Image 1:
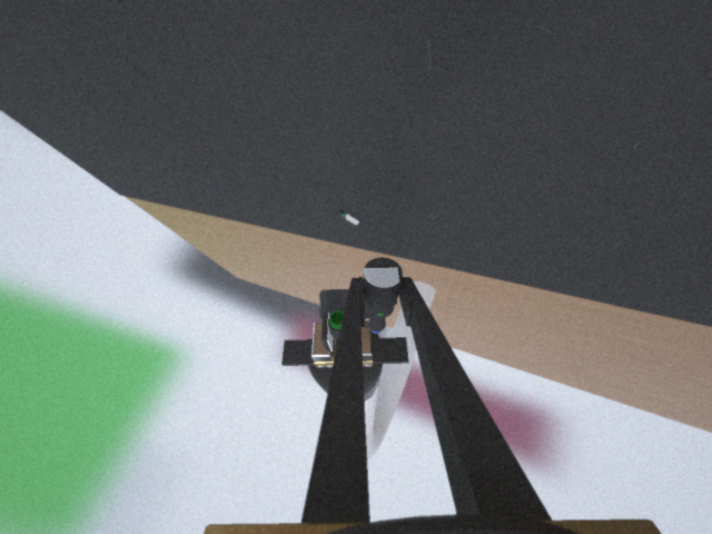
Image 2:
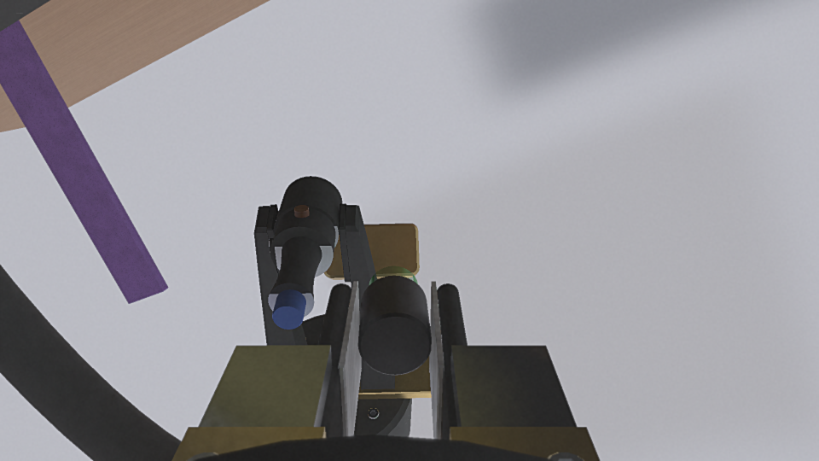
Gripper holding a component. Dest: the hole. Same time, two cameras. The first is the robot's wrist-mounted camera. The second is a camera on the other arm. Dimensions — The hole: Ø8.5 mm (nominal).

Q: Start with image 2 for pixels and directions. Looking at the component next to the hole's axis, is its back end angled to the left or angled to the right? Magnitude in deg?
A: Left, 1°
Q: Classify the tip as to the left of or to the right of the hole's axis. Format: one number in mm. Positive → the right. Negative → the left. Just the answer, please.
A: -23.8
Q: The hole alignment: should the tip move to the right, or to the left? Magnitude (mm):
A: Right, 23.8 mm
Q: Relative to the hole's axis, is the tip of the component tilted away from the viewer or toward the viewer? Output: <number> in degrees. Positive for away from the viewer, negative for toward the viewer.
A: +7
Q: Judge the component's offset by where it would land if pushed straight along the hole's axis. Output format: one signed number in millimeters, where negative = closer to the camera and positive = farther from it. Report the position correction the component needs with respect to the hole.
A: -12.7
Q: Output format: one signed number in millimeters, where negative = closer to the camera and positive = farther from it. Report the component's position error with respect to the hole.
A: 12.7
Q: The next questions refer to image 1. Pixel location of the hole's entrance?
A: (337, 317)
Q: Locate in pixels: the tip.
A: (376, 328)
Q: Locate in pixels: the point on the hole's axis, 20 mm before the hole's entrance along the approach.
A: (335, 305)
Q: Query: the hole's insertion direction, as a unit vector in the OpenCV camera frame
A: [0.01, 0.51, 0.86]
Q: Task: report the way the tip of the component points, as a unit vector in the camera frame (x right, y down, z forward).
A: [0.01, 0.62, 0.78]
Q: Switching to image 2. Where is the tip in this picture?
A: (287, 318)
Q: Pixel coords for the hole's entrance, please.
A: (393, 287)
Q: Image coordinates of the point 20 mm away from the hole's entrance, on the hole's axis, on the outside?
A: (392, 251)
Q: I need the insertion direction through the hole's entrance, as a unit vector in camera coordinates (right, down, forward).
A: [0.03, 0.40, -0.92]
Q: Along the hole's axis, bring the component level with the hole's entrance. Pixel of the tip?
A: (286, 321)
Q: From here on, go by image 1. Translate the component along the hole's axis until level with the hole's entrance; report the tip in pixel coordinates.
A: (376, 329)
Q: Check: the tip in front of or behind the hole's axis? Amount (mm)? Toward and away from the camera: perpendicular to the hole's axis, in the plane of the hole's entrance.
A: In front, 8.0 mm
